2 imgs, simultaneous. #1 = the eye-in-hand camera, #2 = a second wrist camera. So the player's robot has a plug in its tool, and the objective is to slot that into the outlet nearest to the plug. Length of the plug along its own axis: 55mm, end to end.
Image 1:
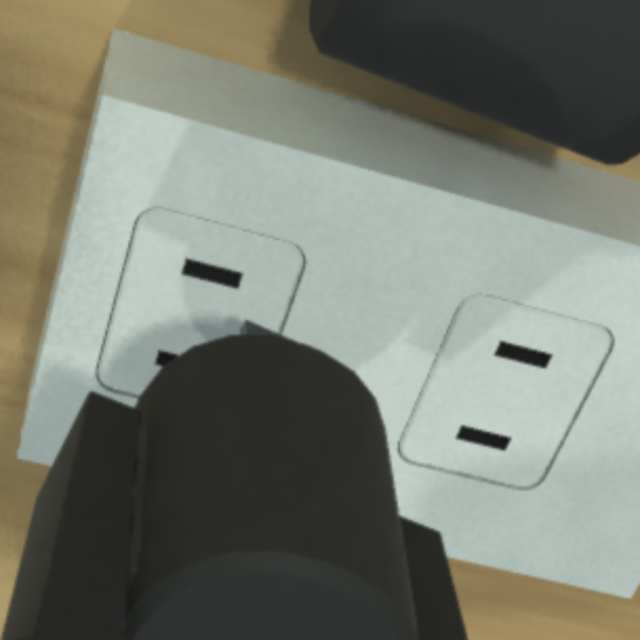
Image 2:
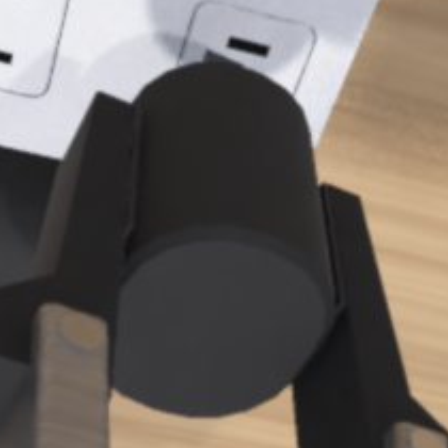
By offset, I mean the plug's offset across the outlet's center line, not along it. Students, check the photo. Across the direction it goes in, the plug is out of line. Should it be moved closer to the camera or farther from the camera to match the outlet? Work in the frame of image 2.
Farther

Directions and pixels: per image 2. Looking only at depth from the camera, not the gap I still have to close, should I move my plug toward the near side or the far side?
Toward the far side.

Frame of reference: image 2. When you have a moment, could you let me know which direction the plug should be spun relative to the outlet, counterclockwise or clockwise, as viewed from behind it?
Counterclockwise

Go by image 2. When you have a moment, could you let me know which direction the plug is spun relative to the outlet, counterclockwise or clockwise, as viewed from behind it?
Clockwise

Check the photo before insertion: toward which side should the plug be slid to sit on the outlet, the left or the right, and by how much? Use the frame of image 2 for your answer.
The right, 5.1 mm

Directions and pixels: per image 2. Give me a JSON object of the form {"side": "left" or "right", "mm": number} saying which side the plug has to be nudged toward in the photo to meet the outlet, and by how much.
{"side": "right", "mm": 5.1}
